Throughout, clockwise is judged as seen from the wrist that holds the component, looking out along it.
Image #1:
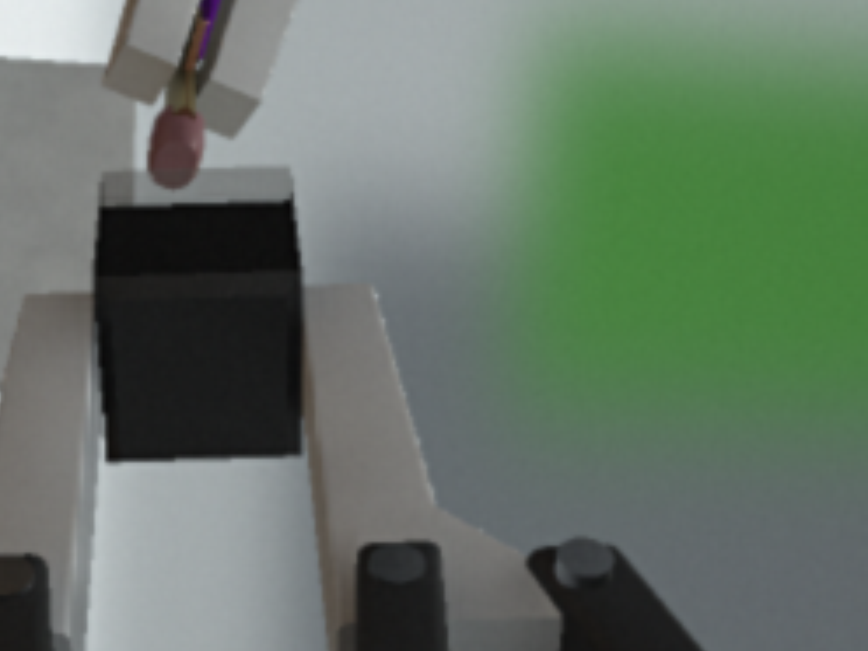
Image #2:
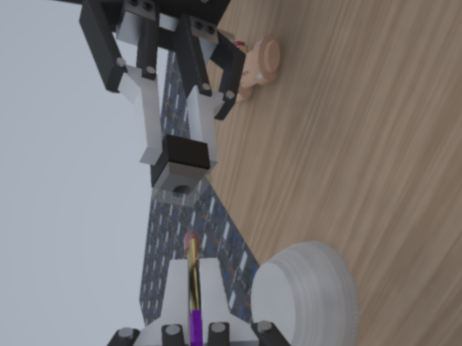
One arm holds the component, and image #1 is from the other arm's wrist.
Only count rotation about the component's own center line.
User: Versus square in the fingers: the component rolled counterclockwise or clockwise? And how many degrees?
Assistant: 8.5° clockwise

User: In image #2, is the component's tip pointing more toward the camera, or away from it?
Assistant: away
